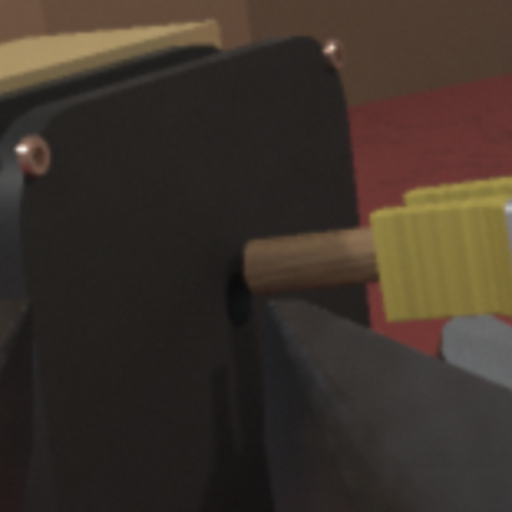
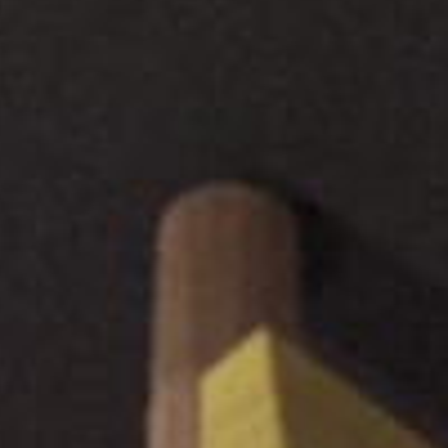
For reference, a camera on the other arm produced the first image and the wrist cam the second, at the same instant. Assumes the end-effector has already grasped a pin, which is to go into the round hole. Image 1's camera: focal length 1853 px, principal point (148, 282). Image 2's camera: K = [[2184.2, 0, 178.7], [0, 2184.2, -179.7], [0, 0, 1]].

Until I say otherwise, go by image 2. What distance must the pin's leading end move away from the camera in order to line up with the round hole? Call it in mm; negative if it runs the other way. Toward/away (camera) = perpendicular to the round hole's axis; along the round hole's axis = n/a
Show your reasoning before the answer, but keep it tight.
Image 2: tip at (228, 238), round hole at (280, 248)
Image 1: tip at (254, 267), round hole at (238, 300)
Let g be the gap along the axis, d the offset away from image 2's camera, and s the offset to the right in image 2
s ≈ -3.6 mm
In image 2 it looks -0.6 mm out along the axis: 0.71 g + 0.7 d + 0.01 s = -0.6
In image 1 it looks 2.8 mm out along the axis: 0.89 g - 0.26 d + 0.38 s = 2.8
Solving: g = 3.4 mm, d = -4.3 mm
Answer: 4.3
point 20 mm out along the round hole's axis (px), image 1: (342, 299)
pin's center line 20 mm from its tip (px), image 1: (363, 256)
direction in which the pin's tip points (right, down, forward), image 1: [-0.90, 0.10, 0.43]
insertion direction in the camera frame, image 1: [-0.86, 0.01, 0.51]
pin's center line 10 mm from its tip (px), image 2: (228, 335)
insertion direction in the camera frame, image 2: [0.04, -0.57, 0.82]
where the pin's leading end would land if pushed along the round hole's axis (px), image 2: (229, 203)
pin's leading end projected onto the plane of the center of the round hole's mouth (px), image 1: (237, 267)
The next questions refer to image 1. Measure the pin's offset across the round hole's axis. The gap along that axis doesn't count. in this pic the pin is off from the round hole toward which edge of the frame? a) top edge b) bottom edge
a
